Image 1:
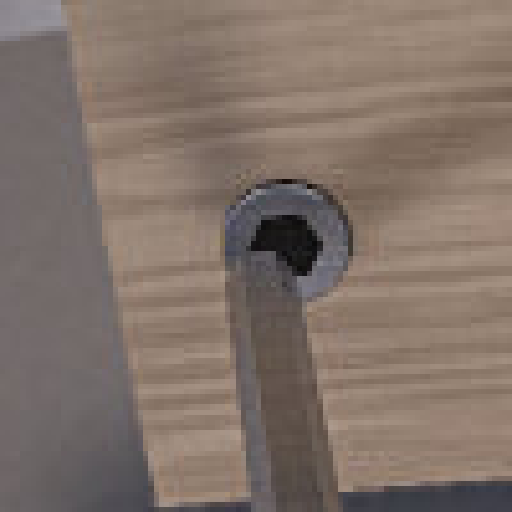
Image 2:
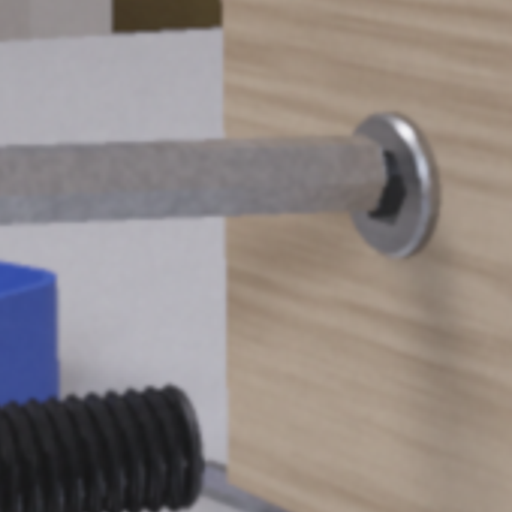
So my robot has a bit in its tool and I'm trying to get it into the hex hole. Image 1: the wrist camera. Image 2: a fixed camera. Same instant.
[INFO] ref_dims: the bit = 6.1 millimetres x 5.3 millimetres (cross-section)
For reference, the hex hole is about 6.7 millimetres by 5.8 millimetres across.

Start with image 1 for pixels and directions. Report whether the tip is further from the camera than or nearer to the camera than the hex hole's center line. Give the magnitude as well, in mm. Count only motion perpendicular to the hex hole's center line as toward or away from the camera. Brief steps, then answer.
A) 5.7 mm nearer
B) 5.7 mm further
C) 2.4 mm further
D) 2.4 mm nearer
Image 1: tip at (259, 277), hex hole at (285, 247)
Image 2: tip at (372, 172), hex hole at (381, 186)
Let g be the gap along the axis, d the offset away from image 1's camera, and s the offset to the right in image 1
s ≈ -1.3 mm
In image 1 it looks 3.1 mm out along the axis: 0.37 g + 0.93 d + 0.01 s = 3.1
In image 2 it looks 0.6 mm out along the axis: 0.82 g - 0.34 d + 0.46 s = 0.6
Solving: g = 2.4 mm, d = 2.4 mm
Answer: C

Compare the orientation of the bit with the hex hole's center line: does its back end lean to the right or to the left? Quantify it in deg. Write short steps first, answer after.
Tip at (259, 277)
30 mm back along its center line: (286, 441)
If it were straight, that would be at (211, 434)
The difference has a component of 73.9 px to the right
At about 13.91 px/mm, that's 73.9 / 13.91 = 5.3 mm
Its back end leans asin(5.3 / 30) = 10° that way, so its tip points to the left
Answer: right, 10°
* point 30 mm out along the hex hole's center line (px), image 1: (241, 396)
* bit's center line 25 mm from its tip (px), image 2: (64, 183)
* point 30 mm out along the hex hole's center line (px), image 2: (43, 229)
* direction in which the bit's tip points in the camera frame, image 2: [0.96, -0.02, 0.29]
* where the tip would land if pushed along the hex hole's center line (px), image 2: (398, 169)
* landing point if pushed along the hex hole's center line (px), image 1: (263, 267)
